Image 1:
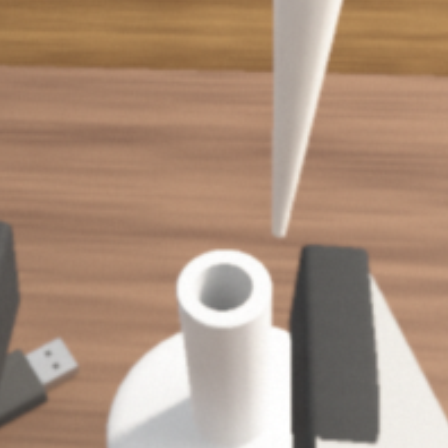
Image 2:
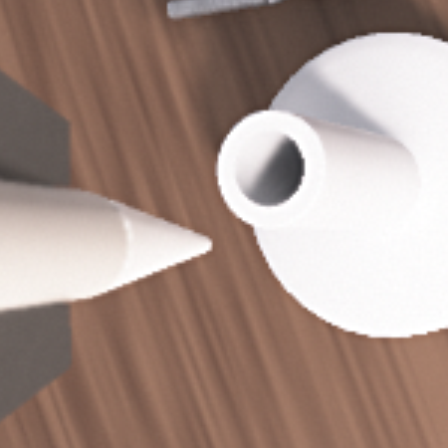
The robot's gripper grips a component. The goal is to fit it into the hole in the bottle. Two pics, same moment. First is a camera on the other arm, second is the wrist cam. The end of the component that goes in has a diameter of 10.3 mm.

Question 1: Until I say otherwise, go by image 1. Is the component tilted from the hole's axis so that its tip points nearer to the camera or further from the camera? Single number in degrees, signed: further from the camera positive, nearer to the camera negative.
-11
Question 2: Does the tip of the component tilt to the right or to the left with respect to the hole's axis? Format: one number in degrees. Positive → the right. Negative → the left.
-5
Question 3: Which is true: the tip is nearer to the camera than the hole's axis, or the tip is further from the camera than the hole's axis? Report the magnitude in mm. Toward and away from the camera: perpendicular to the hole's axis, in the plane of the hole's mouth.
5.1 mm nearer
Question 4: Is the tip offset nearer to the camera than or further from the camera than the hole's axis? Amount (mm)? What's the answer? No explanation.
5.1 mm nearer
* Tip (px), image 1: (278, 233)
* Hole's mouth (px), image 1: (223, 286)
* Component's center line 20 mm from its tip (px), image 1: (290, 136)
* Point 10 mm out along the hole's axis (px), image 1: (221, 255)
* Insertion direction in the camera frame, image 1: [0.05, 0.61, 0.79]
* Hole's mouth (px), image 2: (269, 168)
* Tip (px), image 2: (204, 244)
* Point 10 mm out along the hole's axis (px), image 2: (241, 164)
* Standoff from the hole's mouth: 22.3 mm
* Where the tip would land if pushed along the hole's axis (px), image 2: (269, 243)
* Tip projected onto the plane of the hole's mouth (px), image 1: (277, 307)
